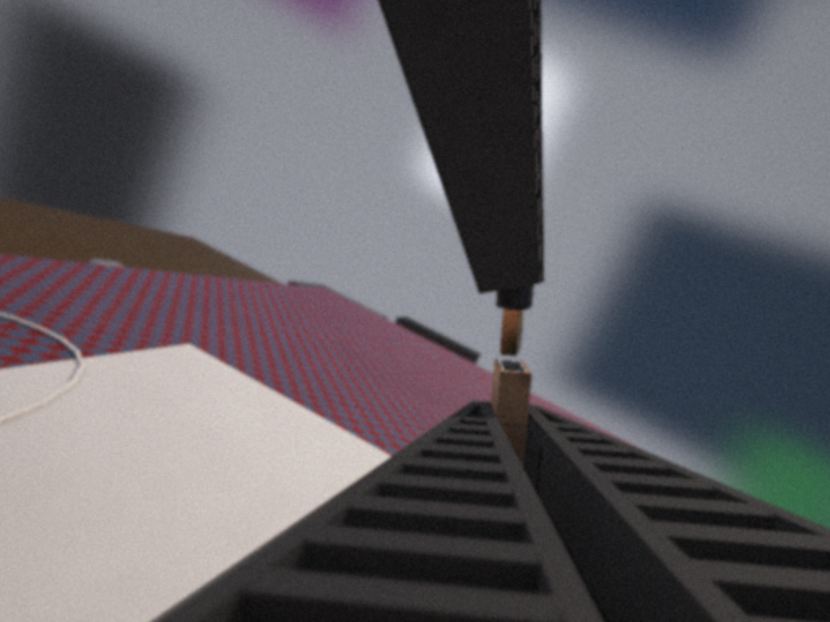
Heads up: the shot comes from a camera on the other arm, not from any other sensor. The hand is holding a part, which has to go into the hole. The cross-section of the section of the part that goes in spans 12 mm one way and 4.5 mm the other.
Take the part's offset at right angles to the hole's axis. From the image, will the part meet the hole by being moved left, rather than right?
No
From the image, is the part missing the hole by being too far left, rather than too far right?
Yes
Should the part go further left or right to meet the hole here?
right
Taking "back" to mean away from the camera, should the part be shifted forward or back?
forward
